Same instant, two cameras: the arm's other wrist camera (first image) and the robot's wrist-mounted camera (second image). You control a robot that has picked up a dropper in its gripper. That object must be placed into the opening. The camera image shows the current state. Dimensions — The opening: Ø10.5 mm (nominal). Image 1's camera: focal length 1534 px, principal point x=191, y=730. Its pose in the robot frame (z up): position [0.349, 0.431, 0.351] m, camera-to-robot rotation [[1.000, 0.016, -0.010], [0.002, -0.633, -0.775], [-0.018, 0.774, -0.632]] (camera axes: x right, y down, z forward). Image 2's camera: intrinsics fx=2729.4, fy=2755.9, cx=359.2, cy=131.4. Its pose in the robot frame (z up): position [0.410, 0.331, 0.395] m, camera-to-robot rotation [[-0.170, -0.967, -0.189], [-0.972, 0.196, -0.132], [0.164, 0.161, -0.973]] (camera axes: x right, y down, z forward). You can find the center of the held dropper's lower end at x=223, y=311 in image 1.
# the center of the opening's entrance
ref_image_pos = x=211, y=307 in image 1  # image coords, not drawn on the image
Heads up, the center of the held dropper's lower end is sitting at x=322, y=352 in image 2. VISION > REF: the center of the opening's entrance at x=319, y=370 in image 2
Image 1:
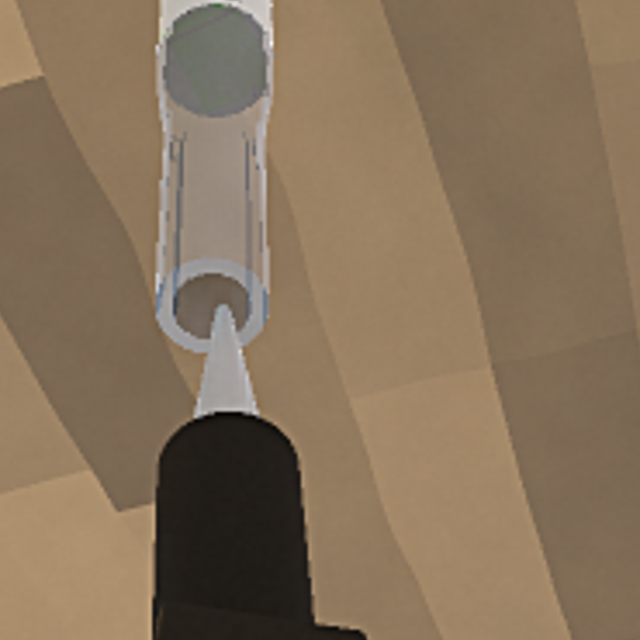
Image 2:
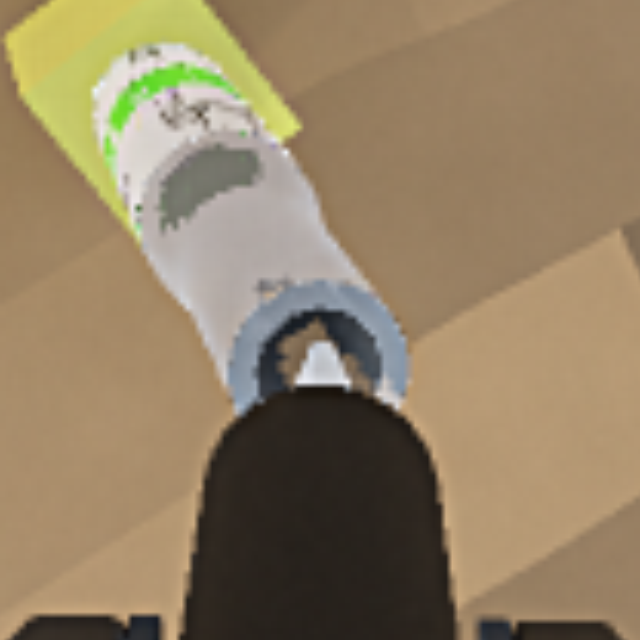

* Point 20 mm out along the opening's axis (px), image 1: x=210, y=403
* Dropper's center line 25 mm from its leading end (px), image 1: x=226, y=407
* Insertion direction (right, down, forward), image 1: [0.02, -0.77, 0.63]
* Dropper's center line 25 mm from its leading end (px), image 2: x=321, y=438
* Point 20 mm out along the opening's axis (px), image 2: x=358, y=436
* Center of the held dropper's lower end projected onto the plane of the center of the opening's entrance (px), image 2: x=322, y=351
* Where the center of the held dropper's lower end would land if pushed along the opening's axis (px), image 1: x=223, y=310
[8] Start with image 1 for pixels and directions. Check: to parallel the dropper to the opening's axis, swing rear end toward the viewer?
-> No
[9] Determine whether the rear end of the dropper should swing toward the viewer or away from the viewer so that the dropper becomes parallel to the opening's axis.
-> Away
